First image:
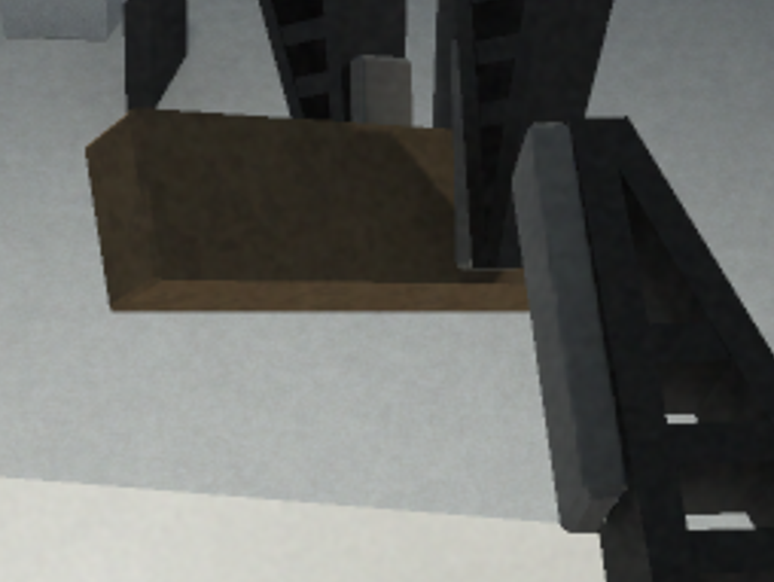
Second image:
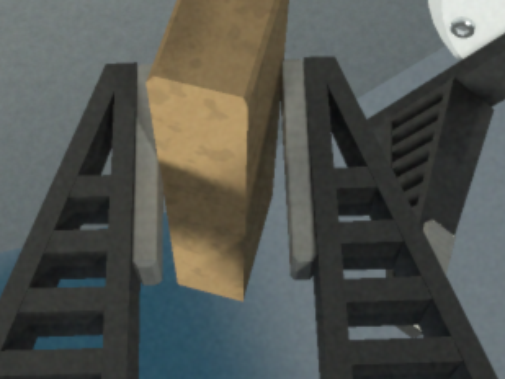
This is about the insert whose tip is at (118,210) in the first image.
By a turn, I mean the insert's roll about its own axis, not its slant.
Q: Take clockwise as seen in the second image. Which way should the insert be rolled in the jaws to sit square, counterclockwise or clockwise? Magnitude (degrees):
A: Counterclockwise, 17°
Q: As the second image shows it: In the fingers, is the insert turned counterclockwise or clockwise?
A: Clockwise
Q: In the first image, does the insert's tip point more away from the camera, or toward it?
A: Toward
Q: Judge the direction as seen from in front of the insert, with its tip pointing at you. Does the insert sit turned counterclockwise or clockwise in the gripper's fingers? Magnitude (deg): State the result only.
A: Counterclockwise, 17°
